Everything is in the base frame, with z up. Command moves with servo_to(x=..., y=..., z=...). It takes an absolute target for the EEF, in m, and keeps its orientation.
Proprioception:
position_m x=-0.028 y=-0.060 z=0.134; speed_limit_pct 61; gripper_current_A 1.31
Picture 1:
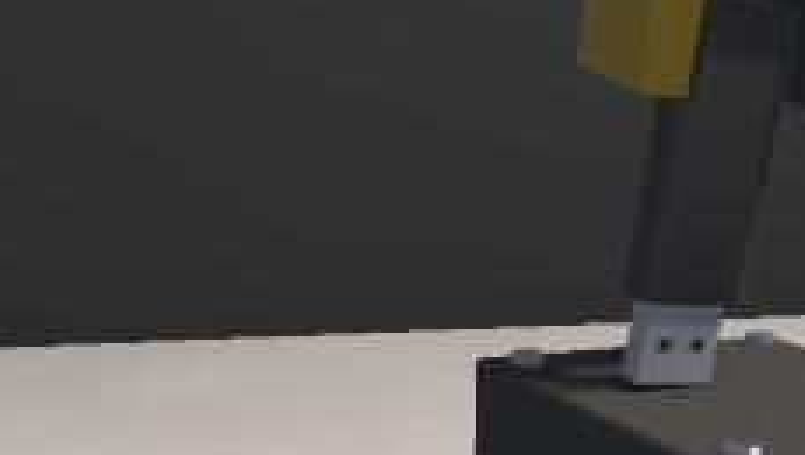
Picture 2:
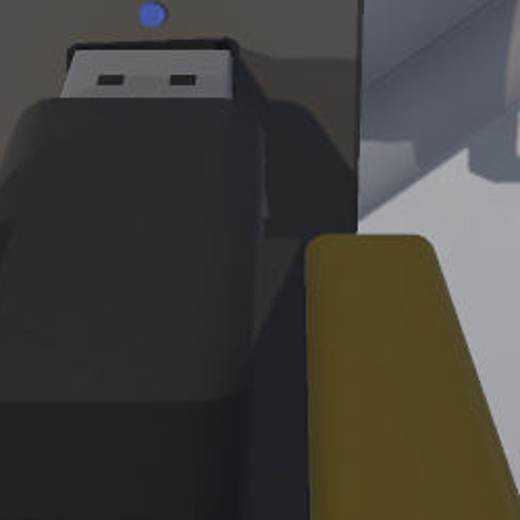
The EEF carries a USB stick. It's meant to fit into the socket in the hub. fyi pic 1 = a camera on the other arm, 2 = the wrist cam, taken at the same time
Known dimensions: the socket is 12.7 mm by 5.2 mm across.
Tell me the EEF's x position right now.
-0.028 m
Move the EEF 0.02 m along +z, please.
servo_to(x=-0.028, y=-0.060, z=0.154)
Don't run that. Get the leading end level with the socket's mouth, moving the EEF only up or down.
servo_to(x=-0.028, y=-0.060, z=0.133)
